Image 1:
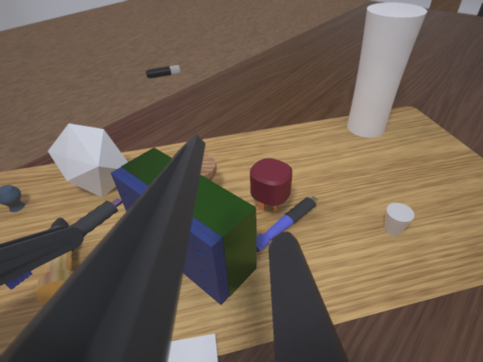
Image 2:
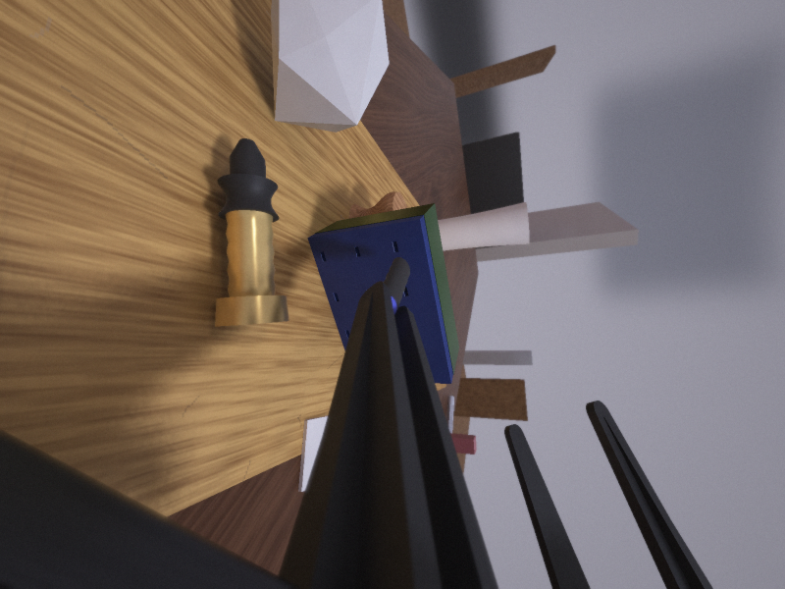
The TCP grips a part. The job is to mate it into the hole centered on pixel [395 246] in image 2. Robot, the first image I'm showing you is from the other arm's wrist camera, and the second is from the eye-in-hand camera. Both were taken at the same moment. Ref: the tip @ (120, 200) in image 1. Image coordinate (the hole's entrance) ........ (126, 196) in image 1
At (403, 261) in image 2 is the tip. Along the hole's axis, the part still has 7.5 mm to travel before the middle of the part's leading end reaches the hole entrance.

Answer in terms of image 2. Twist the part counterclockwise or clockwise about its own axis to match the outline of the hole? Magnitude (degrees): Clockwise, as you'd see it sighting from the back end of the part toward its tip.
0°
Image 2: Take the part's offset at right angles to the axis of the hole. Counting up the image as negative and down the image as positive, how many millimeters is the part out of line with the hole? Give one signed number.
+5 mm
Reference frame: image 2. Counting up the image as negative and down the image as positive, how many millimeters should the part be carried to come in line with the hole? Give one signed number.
-5 mm
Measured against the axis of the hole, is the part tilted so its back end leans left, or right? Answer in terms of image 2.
Right
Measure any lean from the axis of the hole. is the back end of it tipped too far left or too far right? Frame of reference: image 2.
right
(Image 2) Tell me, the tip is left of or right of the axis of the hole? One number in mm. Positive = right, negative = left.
7
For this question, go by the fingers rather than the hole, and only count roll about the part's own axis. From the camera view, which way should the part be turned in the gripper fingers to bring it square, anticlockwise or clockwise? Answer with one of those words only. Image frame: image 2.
anticlockwise
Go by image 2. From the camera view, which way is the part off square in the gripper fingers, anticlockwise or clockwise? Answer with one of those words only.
clockwise
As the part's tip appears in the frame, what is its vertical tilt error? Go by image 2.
Tip tilted up
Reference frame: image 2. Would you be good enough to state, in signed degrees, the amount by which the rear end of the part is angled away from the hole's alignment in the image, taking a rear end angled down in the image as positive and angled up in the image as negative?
+7°
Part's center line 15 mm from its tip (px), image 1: (102, 213)
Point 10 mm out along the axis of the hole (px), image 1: (114, 203)
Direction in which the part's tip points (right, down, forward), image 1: [0.55, -0.53, 0.65]
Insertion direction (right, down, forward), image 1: [0.65, -0.52, 0.55]
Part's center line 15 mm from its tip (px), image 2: (397, 276)
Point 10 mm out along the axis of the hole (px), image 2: (389, 253)
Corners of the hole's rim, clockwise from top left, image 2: (392, 242), (396, 241), (398, 251), (394, 252)
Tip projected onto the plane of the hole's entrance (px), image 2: (407, 256)
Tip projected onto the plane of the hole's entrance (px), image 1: (129, 194)
